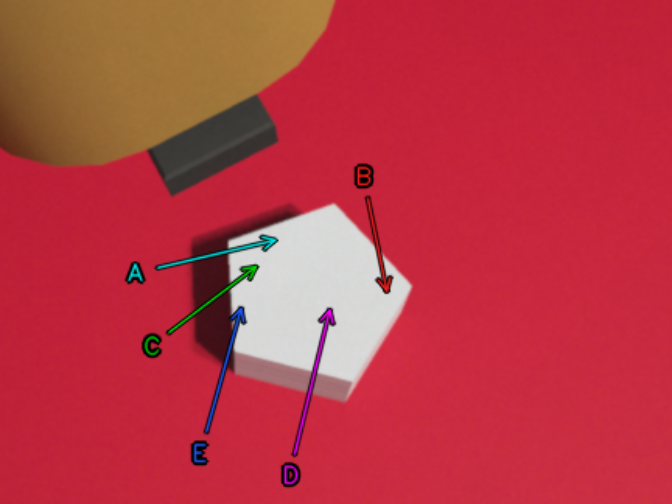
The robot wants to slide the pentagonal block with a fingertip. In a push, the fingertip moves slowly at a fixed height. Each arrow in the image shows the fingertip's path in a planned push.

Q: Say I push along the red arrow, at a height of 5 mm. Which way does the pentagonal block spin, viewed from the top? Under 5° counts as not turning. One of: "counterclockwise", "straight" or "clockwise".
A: clockwise
